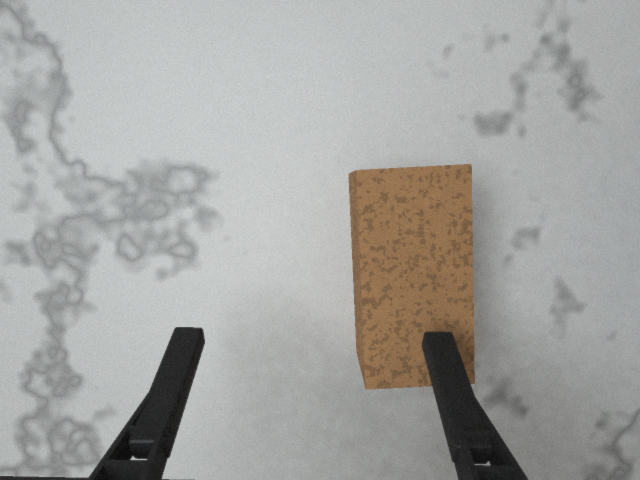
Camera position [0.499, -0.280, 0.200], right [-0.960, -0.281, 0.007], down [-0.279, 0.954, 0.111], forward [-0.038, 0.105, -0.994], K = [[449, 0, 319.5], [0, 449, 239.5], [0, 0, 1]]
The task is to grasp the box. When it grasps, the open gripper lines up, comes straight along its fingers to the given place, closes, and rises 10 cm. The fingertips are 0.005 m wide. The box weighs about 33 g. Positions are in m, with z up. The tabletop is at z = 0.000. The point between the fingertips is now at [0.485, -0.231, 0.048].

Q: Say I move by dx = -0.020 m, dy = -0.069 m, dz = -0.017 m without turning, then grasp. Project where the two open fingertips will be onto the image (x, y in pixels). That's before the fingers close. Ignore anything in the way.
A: [315, 162] and [519, 167]

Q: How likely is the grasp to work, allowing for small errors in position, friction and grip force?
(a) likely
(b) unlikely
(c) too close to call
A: a
